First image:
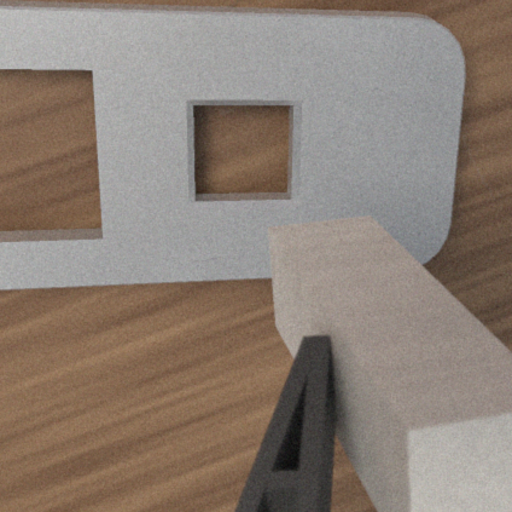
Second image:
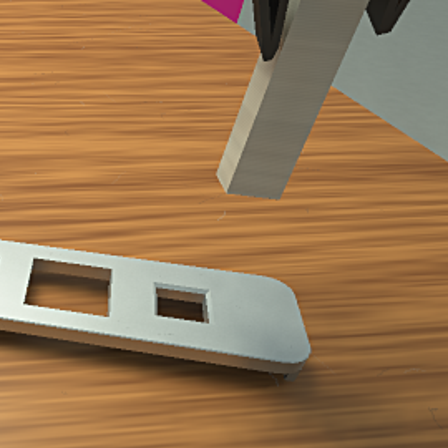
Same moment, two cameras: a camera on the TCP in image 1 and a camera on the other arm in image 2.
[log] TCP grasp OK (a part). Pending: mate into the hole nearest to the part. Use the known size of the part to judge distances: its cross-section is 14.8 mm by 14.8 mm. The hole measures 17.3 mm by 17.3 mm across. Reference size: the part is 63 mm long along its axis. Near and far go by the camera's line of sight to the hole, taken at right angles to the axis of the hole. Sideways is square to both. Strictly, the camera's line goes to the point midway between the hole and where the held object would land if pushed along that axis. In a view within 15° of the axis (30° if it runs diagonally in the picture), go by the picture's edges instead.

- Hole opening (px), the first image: (245, 156)
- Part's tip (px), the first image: (322, 271)
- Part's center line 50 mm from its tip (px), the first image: (438, 425)
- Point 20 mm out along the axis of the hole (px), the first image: (263, 194)
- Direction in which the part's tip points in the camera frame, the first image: [-0.31, -0.38, 0.87]
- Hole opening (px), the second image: (182, 302)
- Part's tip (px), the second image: (246, 186)
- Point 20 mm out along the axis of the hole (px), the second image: (201, 252)
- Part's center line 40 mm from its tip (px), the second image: (311, 27)
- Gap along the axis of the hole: 4.46 cm
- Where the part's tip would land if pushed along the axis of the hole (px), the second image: (197, 309)
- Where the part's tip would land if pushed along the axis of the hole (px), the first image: (271, 170)
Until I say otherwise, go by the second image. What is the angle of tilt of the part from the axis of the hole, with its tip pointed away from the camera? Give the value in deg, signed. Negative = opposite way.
-6
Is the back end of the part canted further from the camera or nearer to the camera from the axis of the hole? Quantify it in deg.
Further, 6°
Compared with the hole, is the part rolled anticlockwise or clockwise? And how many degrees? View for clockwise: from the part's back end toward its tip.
Anticlockwise, 4°
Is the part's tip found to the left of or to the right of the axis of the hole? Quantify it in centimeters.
Right, 0.52 cm
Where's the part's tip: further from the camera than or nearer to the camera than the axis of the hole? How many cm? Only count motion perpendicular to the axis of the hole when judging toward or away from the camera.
Nearer, 0.14 cm
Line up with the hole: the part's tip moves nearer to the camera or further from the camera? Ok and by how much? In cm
Further, 0.14 cm
